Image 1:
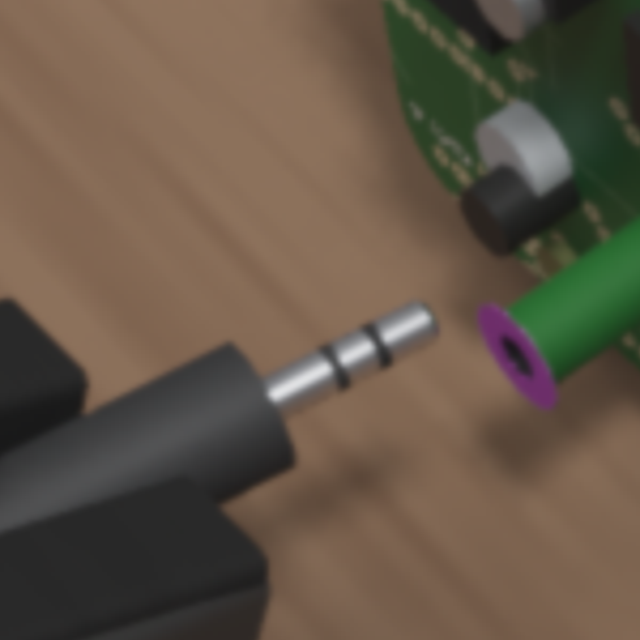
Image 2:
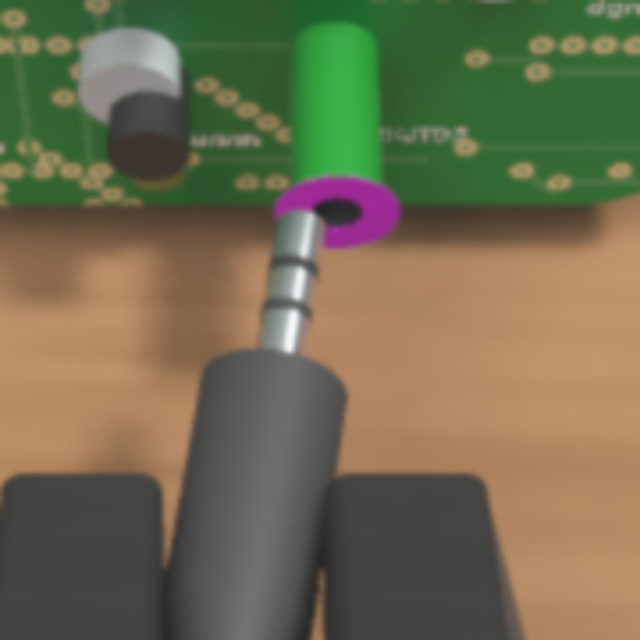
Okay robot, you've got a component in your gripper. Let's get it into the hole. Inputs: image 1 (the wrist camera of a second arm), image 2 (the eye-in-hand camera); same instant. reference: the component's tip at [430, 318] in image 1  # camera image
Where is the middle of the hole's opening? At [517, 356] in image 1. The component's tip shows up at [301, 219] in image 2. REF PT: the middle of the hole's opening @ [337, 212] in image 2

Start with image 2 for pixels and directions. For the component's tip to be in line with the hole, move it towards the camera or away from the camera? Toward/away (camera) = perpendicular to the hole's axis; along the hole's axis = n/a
Away
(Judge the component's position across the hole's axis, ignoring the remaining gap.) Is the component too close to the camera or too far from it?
Too close
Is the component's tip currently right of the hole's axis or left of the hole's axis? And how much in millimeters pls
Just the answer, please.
Left, 2.5 mm
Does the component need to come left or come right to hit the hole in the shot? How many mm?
Right, 2.5 mm
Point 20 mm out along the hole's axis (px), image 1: [304, 504]
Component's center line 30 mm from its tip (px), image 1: [61, 507]
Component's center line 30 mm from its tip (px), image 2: [239, 599]
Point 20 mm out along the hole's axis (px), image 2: [342, 449]
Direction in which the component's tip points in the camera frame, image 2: [0.14, -0.86, 0.49]
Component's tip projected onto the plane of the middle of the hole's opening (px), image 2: [301, 160]
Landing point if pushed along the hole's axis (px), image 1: [485, 280]
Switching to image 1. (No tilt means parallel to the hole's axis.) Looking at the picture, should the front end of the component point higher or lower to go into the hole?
higher
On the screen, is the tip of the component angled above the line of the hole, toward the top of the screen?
No
